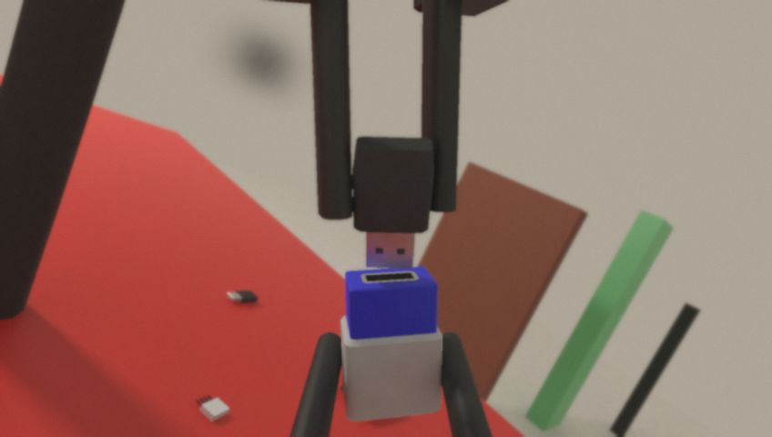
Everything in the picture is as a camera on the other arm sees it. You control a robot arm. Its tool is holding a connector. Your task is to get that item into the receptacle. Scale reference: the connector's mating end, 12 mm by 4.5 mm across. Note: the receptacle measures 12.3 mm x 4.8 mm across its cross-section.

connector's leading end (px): (389, 263)
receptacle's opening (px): (389, 277)
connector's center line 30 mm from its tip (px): (393, 157)
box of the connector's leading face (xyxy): [365, 257, 413, 269]
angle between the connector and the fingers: 22°
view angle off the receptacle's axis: 70°
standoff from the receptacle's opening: 3.8 mm
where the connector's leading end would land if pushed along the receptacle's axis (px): (389, 277)
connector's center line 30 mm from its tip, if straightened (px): (389, 145)

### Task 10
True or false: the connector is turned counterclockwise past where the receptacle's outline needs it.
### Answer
False

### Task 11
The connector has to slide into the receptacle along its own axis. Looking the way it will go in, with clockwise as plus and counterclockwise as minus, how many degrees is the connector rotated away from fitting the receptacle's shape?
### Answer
+10°

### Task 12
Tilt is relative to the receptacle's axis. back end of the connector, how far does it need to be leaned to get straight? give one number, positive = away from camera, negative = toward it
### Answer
+21°

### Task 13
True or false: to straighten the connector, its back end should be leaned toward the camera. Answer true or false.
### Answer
false

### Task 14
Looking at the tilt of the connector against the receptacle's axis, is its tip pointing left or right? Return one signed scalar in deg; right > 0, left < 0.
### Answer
-2

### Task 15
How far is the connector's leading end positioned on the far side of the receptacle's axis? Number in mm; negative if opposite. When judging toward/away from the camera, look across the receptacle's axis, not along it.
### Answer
0.0

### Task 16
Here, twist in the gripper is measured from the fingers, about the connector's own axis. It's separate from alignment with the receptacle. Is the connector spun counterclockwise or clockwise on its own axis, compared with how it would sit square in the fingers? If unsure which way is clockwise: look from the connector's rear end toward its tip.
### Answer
clockwise

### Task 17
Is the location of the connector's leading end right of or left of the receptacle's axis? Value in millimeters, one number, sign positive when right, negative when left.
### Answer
0.0
